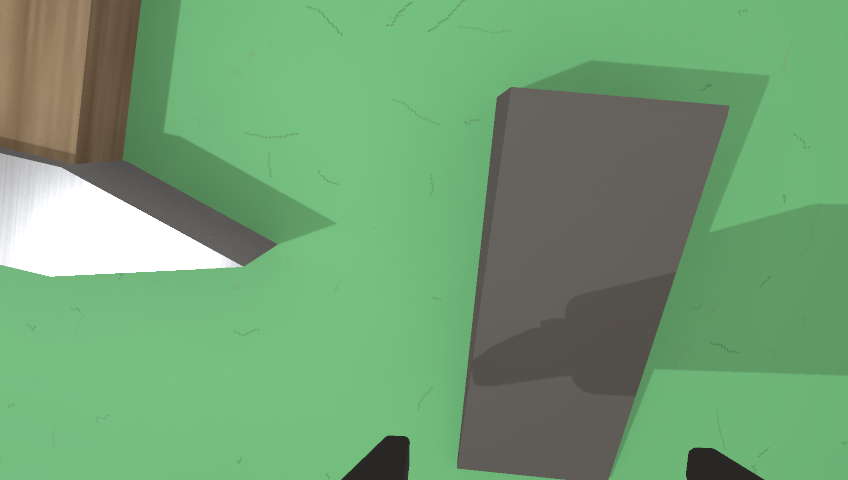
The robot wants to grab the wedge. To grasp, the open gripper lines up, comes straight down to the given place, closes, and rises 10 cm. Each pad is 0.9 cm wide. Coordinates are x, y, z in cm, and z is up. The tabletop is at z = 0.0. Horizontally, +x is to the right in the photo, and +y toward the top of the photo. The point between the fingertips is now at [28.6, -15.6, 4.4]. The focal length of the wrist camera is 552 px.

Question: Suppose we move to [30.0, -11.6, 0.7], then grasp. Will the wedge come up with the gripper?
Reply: Yes.

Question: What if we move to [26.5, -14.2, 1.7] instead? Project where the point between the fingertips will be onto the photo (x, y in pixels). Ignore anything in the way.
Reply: [452, 352]

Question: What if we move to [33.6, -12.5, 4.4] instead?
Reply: [789, 330]

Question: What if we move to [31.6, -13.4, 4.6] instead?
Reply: [694, 371]
